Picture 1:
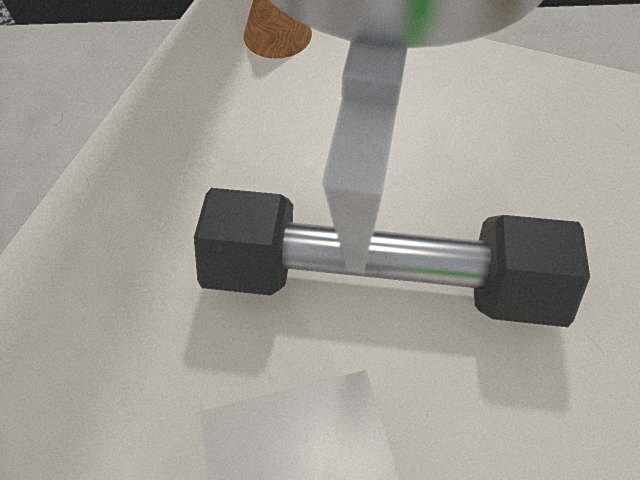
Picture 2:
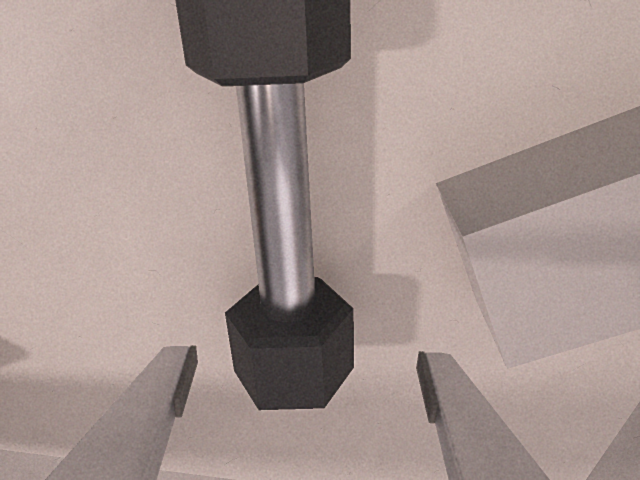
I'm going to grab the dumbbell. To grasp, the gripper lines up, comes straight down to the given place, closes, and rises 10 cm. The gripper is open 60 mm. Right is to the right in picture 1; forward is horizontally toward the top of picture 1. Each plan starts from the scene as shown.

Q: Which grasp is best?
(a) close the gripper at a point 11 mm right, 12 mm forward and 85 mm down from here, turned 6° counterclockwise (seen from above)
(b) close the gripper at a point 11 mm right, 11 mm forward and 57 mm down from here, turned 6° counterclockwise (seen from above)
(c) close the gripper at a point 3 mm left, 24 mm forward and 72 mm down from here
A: (a)
